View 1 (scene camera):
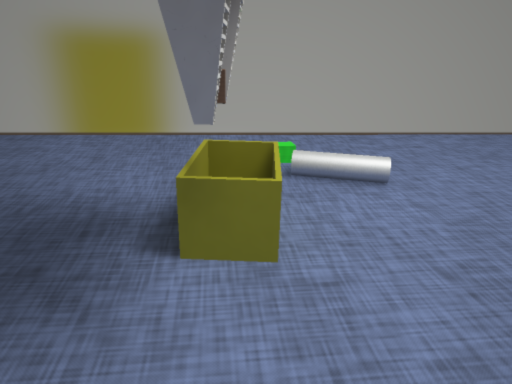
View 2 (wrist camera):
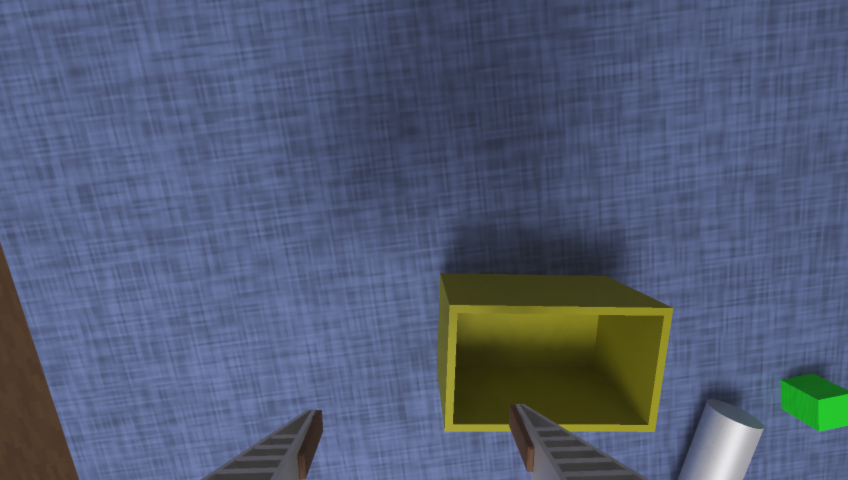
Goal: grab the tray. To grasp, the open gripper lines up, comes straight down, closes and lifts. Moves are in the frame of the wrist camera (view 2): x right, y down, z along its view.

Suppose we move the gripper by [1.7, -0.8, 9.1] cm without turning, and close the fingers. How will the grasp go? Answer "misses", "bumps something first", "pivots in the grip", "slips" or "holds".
holds

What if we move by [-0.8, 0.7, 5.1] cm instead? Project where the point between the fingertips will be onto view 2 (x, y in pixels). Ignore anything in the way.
[402, 379]

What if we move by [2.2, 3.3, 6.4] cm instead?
[458, 418]

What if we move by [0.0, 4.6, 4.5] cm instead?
[418, 464]
